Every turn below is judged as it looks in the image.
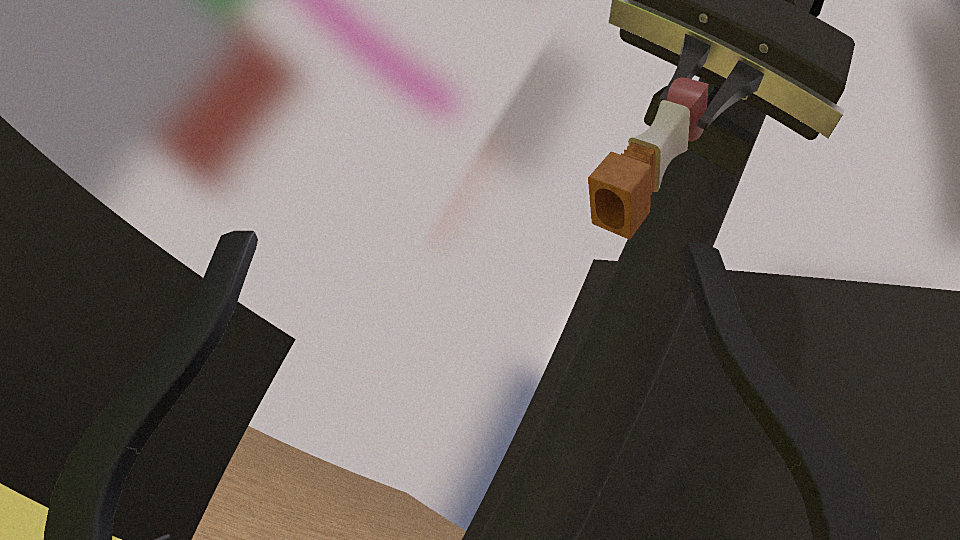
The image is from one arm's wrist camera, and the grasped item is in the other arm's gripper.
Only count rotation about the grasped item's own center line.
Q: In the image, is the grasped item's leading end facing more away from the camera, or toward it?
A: Toward
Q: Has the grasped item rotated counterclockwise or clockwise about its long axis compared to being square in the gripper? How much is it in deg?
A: Counterclockwise, 14°
